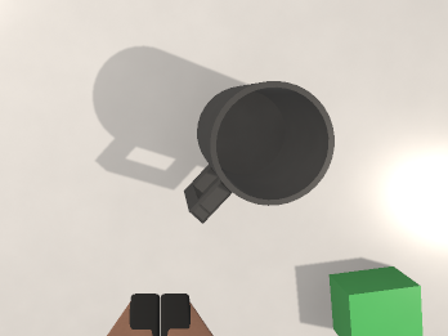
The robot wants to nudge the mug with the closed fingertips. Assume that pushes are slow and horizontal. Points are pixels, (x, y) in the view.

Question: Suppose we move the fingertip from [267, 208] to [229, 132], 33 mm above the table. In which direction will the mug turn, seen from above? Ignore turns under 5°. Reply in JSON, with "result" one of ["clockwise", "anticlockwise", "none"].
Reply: {"result": "clockwise"}

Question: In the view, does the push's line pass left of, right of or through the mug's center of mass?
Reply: Left of it

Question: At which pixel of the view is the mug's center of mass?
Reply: [247, 143]

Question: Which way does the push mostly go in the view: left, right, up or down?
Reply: up
